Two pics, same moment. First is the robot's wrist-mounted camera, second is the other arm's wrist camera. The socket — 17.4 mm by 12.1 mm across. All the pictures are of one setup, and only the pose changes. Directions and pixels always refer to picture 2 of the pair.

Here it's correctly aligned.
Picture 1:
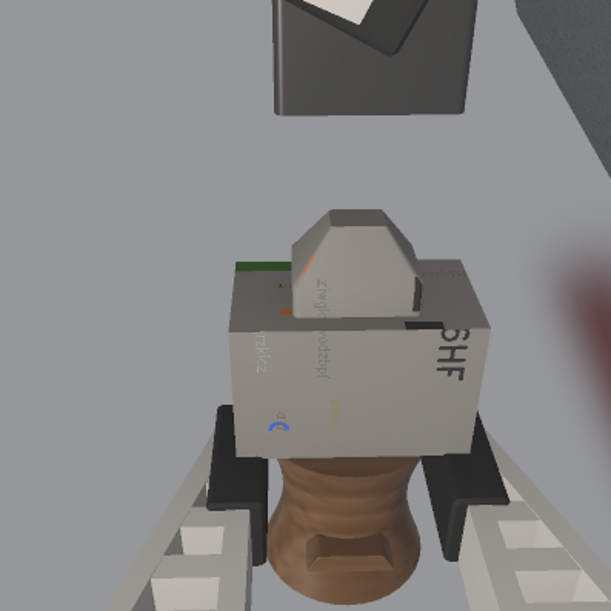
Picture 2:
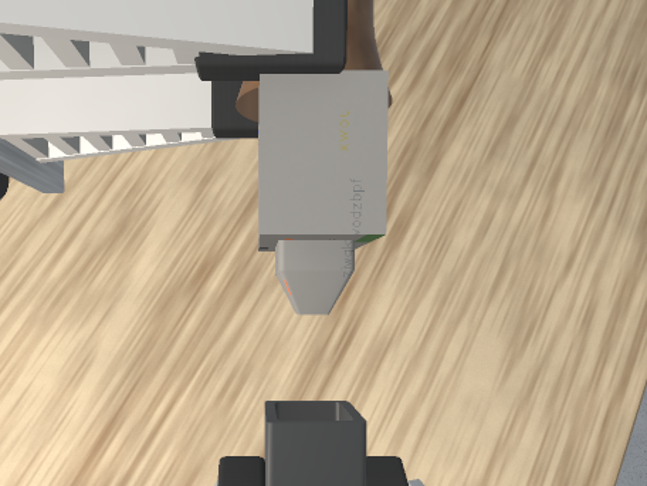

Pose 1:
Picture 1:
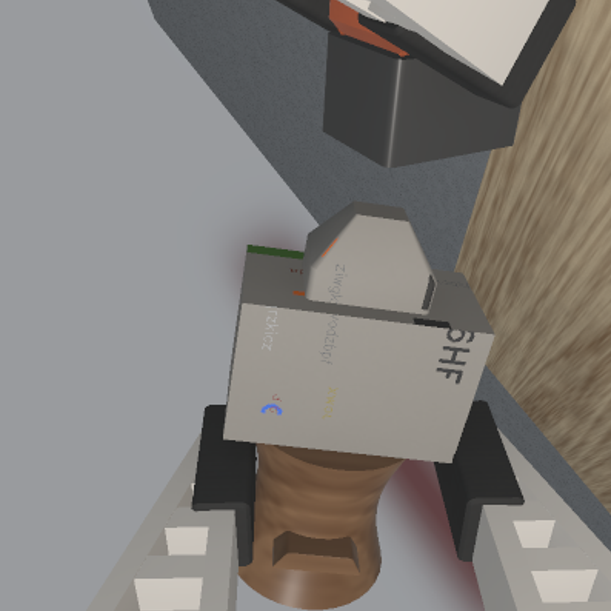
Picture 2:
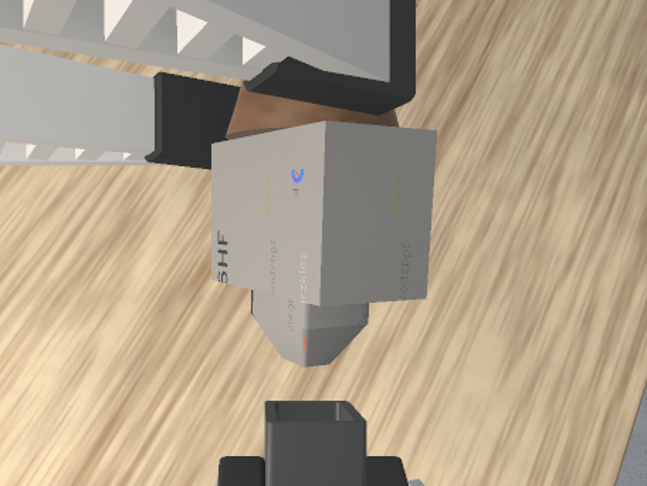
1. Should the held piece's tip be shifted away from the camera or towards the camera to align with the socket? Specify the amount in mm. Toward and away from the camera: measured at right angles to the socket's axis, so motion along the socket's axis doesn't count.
6 mm away
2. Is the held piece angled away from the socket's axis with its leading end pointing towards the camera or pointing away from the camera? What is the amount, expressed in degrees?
7.6° away
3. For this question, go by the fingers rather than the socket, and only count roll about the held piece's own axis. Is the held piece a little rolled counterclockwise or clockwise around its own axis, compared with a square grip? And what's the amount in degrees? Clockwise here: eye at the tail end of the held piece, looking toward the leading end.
0.3° clockwise
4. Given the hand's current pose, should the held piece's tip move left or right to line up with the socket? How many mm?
1 mm right
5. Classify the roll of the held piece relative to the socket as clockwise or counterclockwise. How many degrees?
27.9° counterclockwise
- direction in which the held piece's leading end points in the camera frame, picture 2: [-0.01, 0.98, 0.20]

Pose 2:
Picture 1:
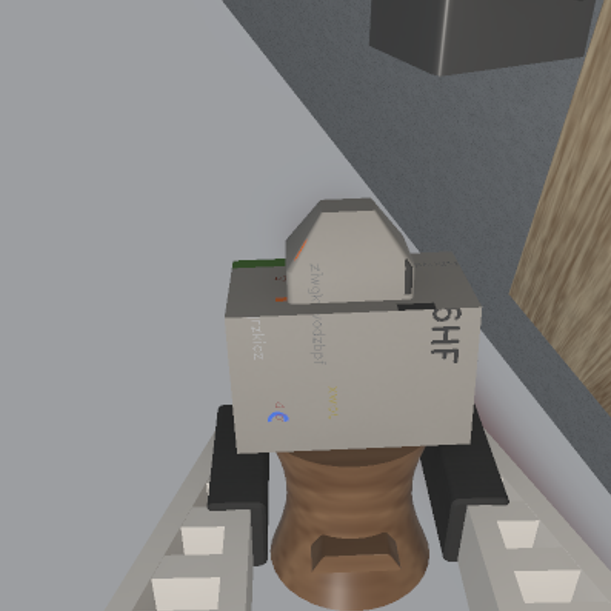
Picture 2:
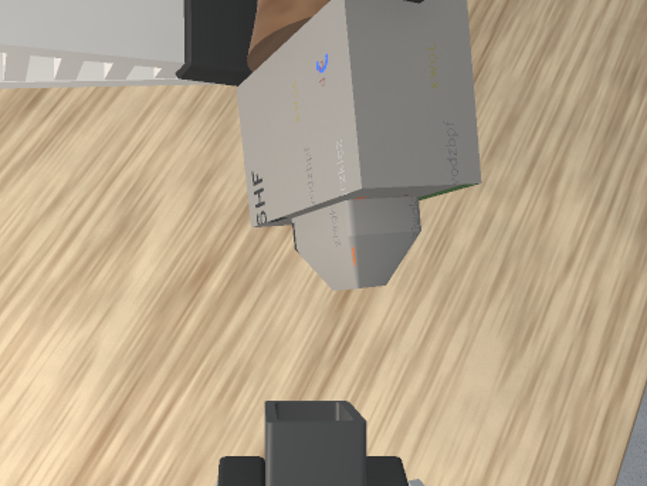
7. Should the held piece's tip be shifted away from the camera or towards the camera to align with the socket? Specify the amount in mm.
12 mm away
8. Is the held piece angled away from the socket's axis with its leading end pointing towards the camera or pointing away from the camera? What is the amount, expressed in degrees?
1.1° away
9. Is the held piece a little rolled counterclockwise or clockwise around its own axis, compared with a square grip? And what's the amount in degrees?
0.1° counterclockwise
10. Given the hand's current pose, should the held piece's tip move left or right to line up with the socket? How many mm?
7 mm left
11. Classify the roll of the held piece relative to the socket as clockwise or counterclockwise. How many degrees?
23.0° counterclockwise
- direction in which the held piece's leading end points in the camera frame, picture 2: [0.11, 0.99, 0.07]

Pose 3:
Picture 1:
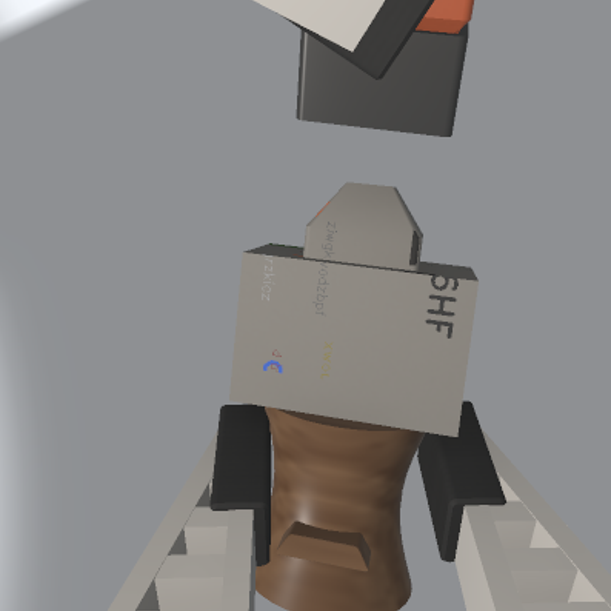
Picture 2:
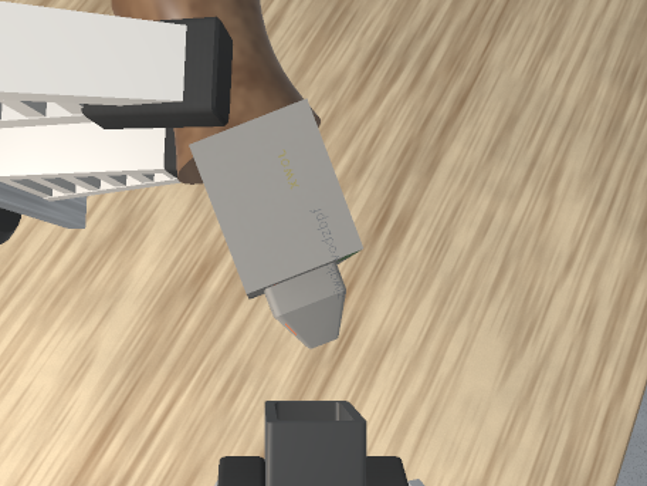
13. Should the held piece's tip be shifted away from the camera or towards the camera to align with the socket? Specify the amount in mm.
0 mm
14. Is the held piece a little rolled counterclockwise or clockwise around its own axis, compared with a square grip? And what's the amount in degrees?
11.8° counterclockwise
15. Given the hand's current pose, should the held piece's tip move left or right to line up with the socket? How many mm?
2 mm left
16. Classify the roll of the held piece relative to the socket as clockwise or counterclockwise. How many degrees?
0.2° counterclockwise
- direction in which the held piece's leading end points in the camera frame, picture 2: [0.36, 0.93, 0.04]

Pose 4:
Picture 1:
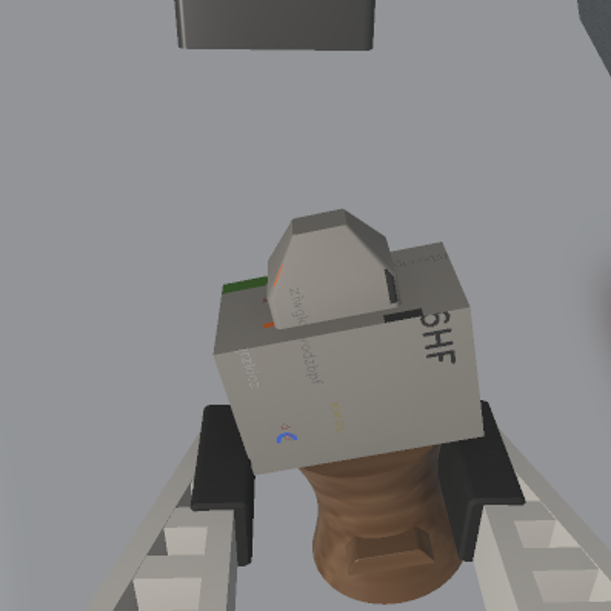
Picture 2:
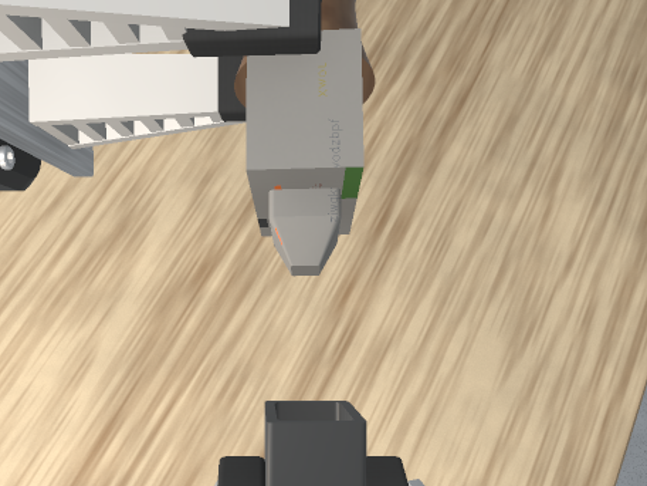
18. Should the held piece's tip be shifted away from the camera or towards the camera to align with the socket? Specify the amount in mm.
5 mm towards
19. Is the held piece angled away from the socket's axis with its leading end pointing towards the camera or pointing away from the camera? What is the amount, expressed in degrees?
12.0° towards
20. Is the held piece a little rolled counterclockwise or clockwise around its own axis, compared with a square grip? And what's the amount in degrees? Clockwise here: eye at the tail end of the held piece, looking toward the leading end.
0.1° counterclockwise
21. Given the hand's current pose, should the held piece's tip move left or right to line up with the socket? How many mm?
1 mm right
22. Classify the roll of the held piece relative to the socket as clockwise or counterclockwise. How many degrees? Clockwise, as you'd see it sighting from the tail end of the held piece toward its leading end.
4.6° clockwise
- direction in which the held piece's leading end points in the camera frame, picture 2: [0.00, 0.99, -0.14]
